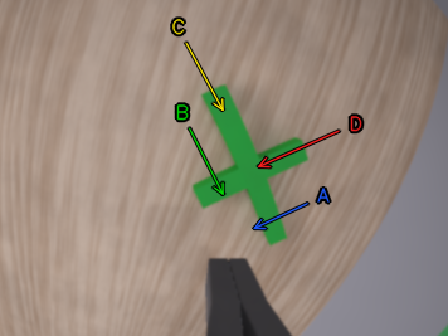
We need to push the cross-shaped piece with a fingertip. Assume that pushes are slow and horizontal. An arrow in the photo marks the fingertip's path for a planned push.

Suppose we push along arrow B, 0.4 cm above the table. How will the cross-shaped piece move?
It slides, and turns counterclockwise by about 25° (seen from above).
